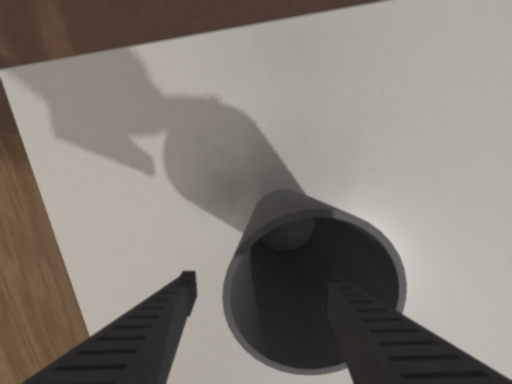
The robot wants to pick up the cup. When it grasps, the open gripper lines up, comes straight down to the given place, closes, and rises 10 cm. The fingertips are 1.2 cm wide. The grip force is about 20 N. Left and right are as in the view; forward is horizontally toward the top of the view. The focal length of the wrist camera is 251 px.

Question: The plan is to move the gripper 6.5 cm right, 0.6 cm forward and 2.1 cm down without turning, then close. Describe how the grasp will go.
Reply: It's held firmly, and lifts cleanly.

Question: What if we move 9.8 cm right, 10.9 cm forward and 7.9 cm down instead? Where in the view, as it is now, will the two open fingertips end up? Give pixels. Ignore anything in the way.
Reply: [348, 86] and [429, 85]

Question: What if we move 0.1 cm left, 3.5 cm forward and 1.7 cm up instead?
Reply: [182, 227] and [328, 224]
